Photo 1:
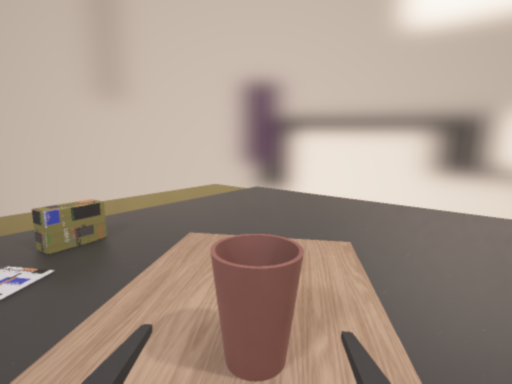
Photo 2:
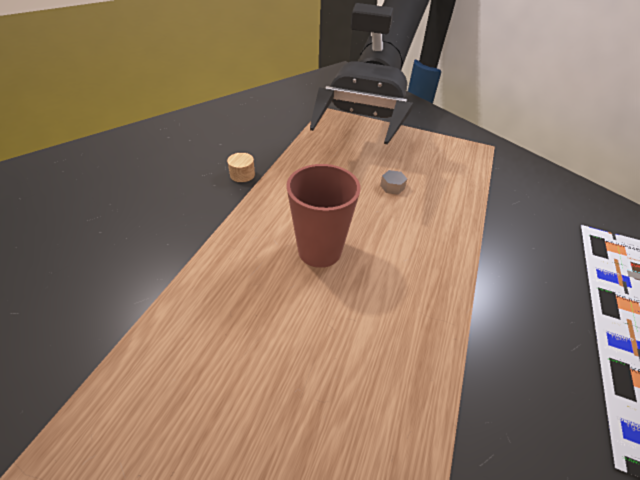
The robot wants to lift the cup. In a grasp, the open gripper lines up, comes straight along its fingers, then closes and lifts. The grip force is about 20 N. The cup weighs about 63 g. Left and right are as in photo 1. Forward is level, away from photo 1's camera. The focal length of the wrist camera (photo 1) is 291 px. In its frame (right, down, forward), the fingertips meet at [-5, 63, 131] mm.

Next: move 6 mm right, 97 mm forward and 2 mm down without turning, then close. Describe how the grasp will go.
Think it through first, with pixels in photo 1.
Open fingertips: [204, 251] and [312, 254]
Their height above the table: 93 mm
Way in: clear.
The fingers overlap it by 34 mm from their tips.
Width at the pads: 71 mm
Once gripped, the pads press on it about 5° from head-on.
Weight: about 63 g
Center of mass: [256, 306]
The pads can hold that.
Answer: It's held firmly, and lifts cleanly.
